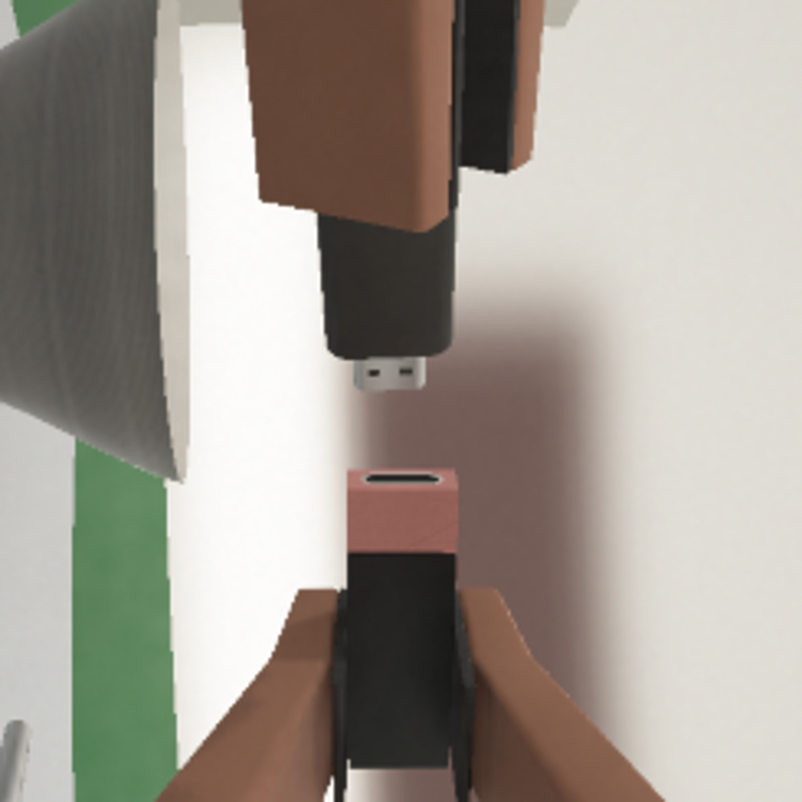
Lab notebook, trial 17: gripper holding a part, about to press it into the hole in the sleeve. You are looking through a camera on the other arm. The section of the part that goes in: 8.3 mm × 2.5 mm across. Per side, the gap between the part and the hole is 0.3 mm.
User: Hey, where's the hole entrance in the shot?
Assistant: [402, 479]
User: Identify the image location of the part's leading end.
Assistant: [389, 383]
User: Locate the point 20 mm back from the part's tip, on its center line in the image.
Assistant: [387, 253]
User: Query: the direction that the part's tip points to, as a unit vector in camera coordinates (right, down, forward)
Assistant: [0.02, 0.60, 0.80]
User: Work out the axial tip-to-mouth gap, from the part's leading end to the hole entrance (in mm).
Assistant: 12 mm
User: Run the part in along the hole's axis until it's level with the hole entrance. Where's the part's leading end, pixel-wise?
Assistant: [388, 480]
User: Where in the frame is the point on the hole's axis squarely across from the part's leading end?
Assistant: [403, 382]
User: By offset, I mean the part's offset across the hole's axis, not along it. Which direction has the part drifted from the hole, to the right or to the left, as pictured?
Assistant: It has drifted to the left.
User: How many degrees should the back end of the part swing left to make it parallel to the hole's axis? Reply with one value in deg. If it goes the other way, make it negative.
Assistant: -1
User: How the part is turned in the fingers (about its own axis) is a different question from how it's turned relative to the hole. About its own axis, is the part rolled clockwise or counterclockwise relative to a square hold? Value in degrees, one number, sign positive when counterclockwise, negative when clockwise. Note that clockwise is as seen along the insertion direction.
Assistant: +32
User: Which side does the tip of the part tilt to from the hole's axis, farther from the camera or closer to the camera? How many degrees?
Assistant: farther, 32°
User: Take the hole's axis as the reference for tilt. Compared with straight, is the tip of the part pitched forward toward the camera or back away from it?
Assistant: The tip is pitched back away from the camera.
